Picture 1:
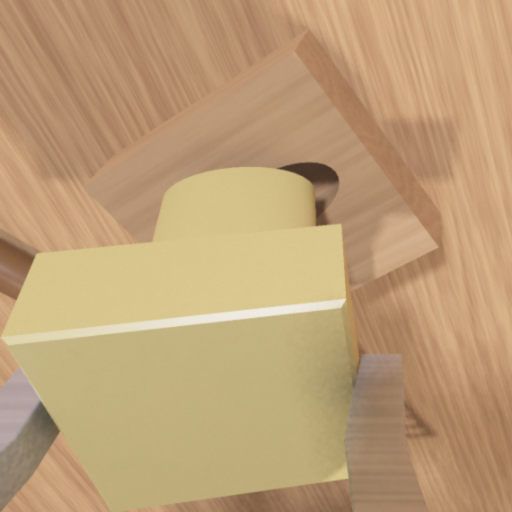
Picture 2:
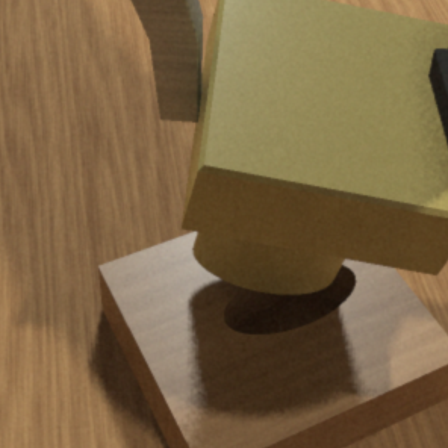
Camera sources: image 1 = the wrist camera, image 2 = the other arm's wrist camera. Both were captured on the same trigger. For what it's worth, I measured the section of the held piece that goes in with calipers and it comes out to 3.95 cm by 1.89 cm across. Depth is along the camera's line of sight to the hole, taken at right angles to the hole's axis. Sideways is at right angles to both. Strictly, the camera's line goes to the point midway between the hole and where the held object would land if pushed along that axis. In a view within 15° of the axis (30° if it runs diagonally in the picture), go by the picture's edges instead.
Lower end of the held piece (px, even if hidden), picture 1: x=240, y=194
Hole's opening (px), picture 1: x=278, y=204
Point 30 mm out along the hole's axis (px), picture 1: x=251, y=265
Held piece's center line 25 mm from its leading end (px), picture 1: x=233, y=255
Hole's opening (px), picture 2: x=291, y=296
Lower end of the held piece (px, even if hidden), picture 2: x=263, y=263
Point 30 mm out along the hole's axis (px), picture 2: x=300, y=222
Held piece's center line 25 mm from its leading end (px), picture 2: x=285, y=213
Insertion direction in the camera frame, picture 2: [-0.02, 0.75, 0.66]
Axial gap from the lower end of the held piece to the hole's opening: 5.5 mm
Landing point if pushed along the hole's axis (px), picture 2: x=262, y=276
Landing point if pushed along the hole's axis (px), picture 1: x=245, y=184
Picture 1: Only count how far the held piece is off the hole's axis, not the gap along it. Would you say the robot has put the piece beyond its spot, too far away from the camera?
No
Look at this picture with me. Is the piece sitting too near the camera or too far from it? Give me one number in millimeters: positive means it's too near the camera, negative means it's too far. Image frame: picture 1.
+1.2 mm
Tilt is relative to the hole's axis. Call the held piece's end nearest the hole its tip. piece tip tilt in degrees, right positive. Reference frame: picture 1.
-12
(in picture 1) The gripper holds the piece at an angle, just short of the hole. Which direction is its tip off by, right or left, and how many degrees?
Left, 12 degrees
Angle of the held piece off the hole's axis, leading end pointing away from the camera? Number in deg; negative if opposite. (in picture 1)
-2
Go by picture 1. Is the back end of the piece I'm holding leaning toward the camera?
No.
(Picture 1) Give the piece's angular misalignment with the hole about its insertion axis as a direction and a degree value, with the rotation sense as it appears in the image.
clockwise 31 deg
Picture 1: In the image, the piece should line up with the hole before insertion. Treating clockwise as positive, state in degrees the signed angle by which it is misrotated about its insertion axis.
+31°
